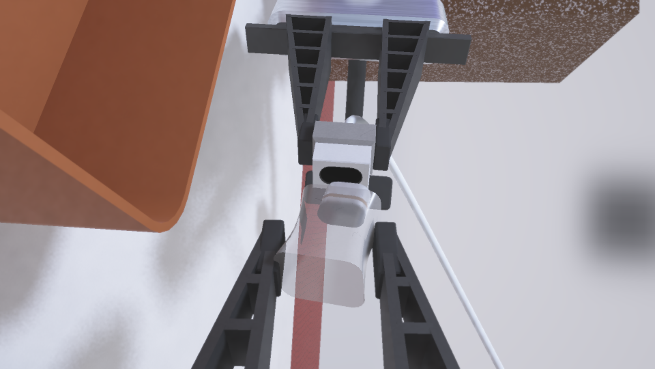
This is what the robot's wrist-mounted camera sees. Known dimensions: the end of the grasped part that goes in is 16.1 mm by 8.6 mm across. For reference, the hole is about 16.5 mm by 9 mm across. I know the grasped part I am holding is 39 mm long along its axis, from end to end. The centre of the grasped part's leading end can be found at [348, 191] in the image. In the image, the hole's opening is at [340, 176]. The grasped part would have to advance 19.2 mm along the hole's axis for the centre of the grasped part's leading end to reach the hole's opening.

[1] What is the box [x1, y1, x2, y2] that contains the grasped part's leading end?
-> [328, 181, 369, 200]
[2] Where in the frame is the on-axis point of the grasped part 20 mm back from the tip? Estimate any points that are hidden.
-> [335, 232]
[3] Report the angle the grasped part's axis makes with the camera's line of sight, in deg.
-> 44.9
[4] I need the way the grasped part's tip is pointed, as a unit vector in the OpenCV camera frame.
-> [0.25, -0.66, 0.71]
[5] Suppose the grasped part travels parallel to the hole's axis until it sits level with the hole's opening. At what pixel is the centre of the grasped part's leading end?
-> [352, 156]
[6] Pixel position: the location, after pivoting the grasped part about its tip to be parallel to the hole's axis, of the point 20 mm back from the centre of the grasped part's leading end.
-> [345, 234]
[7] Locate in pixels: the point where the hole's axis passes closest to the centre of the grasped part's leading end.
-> [336, 210]
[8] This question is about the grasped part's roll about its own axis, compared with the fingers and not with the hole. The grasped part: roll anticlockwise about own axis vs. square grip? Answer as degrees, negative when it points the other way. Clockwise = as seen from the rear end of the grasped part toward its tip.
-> 6.0
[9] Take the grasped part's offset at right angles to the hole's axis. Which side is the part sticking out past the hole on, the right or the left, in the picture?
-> right
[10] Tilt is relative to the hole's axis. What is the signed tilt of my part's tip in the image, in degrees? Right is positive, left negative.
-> 9.2°
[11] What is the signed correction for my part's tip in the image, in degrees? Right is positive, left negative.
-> -9.2°
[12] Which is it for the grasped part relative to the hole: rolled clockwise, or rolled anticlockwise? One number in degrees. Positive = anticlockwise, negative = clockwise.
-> 6.0
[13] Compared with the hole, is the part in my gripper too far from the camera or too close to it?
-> It's too close to the camera.
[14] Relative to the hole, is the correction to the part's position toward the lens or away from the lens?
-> Away from the lens
